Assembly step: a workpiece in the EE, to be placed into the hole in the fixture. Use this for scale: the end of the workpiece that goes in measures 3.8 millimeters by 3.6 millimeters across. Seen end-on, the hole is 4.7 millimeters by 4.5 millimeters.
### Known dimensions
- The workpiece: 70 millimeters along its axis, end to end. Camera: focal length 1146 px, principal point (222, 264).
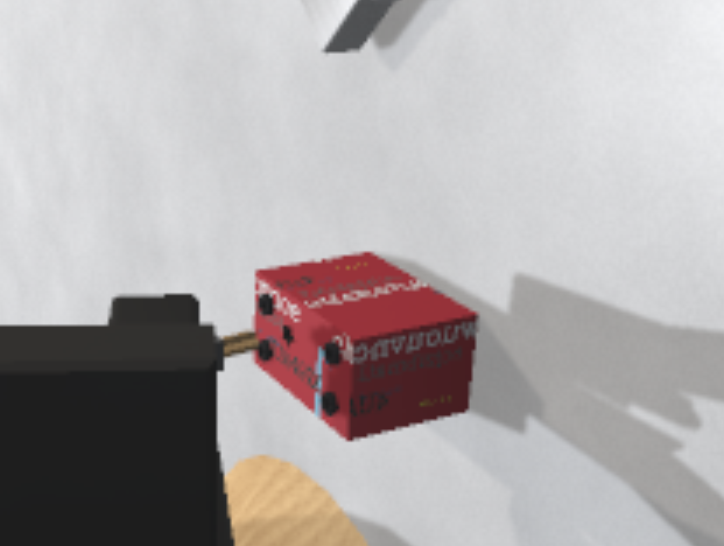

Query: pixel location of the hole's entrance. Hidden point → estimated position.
(288, 335)
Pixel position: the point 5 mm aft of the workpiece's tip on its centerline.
(230, 345)
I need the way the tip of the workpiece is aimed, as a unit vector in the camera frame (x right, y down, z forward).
[0.89, -0.20, 0.41]
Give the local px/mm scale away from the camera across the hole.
2.5
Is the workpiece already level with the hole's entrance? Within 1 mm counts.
no
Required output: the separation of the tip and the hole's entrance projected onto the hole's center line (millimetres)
9 mm
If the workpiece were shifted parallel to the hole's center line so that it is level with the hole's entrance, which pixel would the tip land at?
(299, 330)
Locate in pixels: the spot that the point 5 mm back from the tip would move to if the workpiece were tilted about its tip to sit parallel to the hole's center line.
(230, 343)
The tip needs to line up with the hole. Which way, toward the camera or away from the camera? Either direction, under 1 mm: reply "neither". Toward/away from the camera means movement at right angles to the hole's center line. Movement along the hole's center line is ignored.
away
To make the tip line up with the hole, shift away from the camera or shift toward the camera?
away
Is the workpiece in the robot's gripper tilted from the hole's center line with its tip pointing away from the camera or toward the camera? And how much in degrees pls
Hard to tell from this view: probably between 31.0° toward and 15.0° away. I'd look again from closer, or from another side.
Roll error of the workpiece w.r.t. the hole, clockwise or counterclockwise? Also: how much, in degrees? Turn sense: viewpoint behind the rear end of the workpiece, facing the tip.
Unclear from this view: probably between 17.0° clockwise and 60.0° counterclockwise. I'd look again from closer, or from another side.
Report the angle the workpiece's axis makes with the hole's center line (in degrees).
3.2°
